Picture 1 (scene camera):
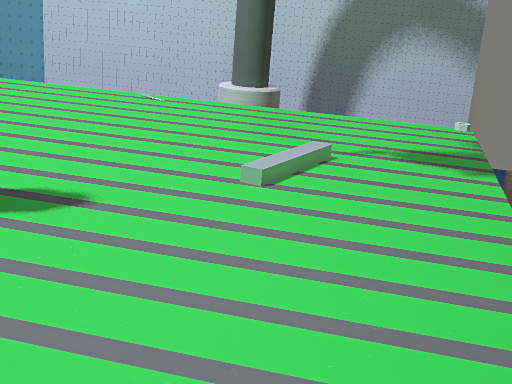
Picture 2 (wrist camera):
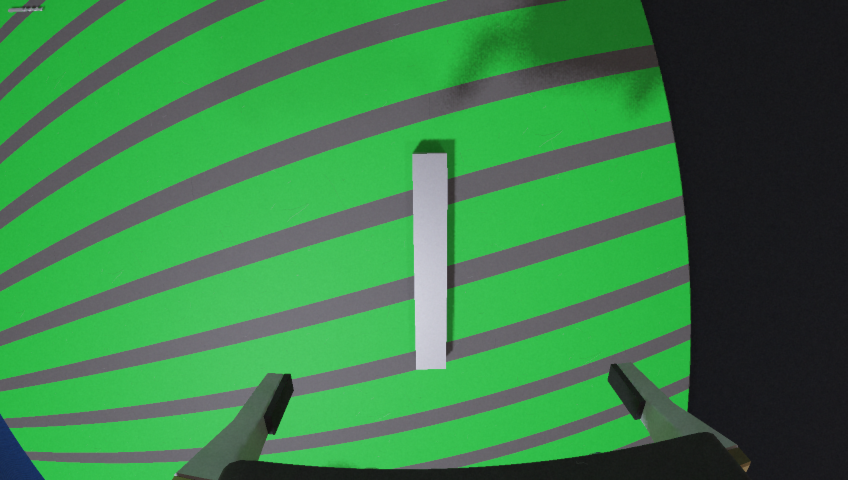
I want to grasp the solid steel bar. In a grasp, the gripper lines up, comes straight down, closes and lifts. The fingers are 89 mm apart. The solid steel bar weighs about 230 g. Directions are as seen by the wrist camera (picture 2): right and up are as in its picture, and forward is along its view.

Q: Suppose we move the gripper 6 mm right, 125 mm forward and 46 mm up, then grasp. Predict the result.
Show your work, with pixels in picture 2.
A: Open fingertips: (369, 226) and (527, 224)
Their height above the table: 6 mm
Way in: clear.
The fingers overlap it by 7 mm from their tips.
Width at the pads: 18 mm
Once gripped, the pads press on it about 5° from head-on.
Weight: about 230 g
Center of mass: (430, 267), 24 mm horizontally from the middle of where it's gripped
The pads can hold that.
Answer: It's held firmly, and lifts cleanly.
